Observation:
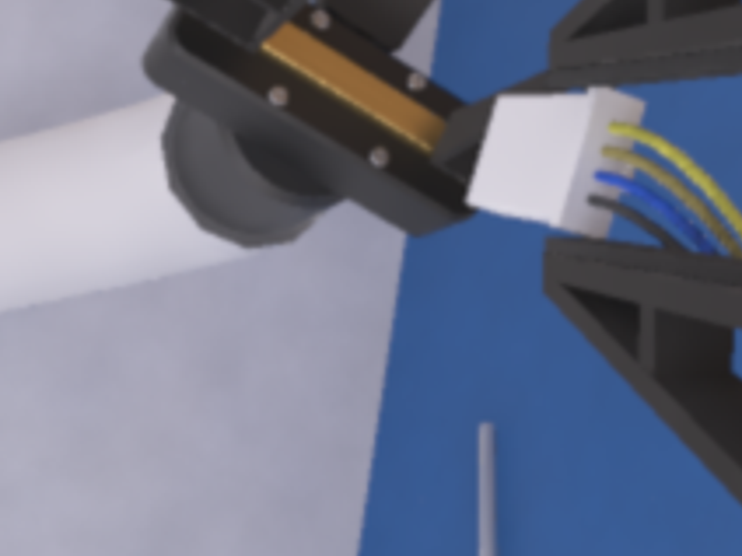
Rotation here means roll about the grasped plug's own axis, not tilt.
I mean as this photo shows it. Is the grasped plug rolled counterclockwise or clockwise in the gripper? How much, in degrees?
clockwise, 16 degrees

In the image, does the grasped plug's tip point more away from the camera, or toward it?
away

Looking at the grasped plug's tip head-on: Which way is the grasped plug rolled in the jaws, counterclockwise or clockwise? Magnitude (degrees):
counterclockwise, 16 degrees
